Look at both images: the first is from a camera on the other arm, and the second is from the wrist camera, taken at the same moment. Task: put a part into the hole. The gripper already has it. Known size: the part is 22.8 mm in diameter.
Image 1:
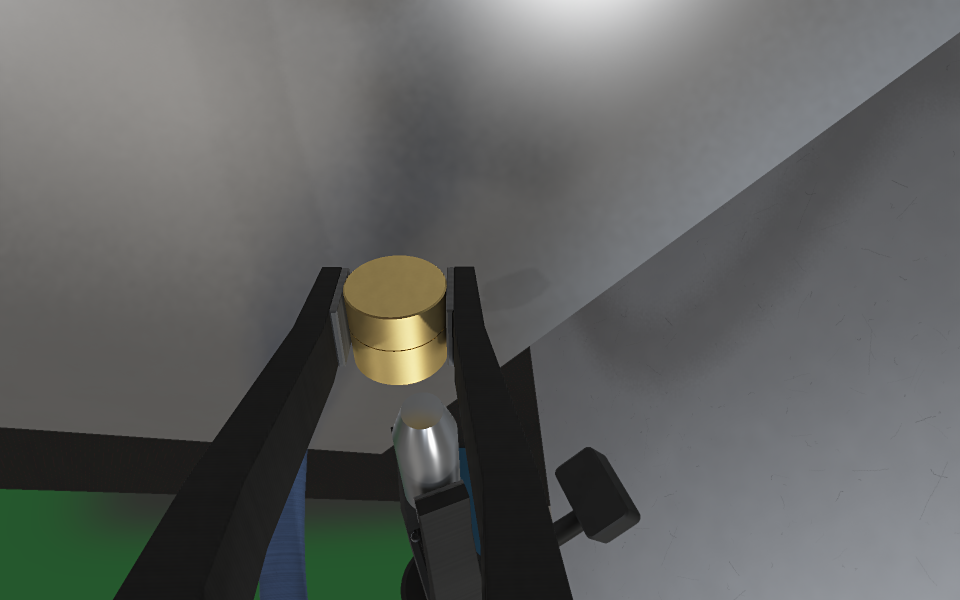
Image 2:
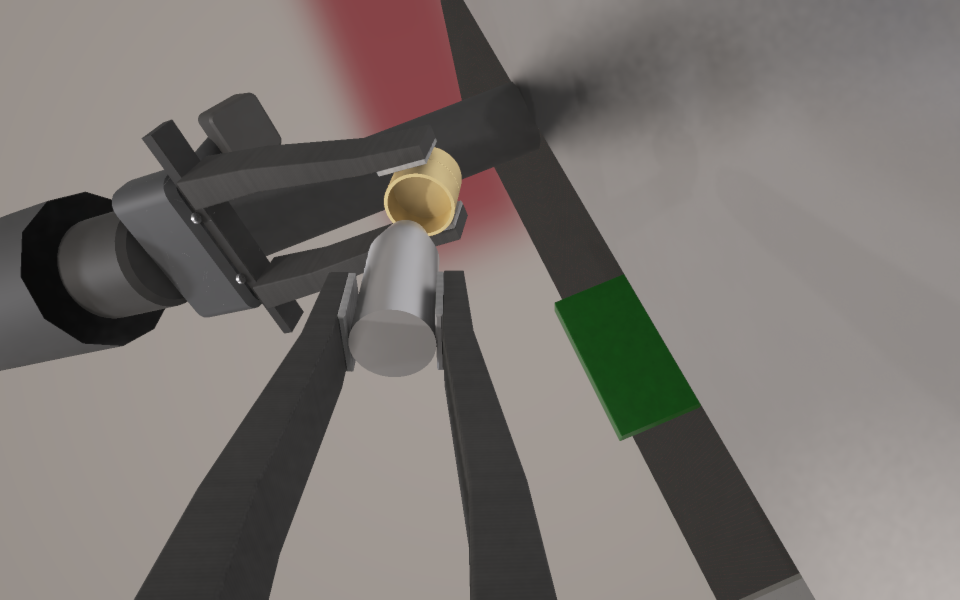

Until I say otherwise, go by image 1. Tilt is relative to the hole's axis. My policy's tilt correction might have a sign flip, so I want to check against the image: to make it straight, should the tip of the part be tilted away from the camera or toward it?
The tip should be tilted away from the camera.

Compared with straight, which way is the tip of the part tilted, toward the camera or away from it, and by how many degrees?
Toward the camera, 8°

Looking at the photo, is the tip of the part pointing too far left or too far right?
It's pointing too far left.

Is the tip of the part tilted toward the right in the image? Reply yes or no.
no

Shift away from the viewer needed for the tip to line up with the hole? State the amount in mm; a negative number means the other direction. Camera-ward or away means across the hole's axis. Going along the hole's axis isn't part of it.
-2

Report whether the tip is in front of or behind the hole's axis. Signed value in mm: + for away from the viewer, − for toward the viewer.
2
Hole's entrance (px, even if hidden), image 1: [401, 350]
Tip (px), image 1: [421, 410]
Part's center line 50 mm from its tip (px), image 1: [431, 478]
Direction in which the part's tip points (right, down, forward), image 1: [0.00, -0.68, -0.74]
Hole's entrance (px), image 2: [419, 206]
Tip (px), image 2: [406, 238]
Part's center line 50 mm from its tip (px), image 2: [394, 329]
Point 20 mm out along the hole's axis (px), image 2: [410, 234]
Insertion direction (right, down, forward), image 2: [0.09, -0.63, 0.77]
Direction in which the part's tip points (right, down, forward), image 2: [-0.04, -0.58, 0.82]
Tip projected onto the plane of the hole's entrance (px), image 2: [421, 194]
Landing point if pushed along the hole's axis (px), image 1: [416, 343]

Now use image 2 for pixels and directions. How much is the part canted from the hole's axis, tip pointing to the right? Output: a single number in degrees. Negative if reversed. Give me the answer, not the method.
-5

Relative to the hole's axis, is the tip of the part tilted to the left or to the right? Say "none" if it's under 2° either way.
Left
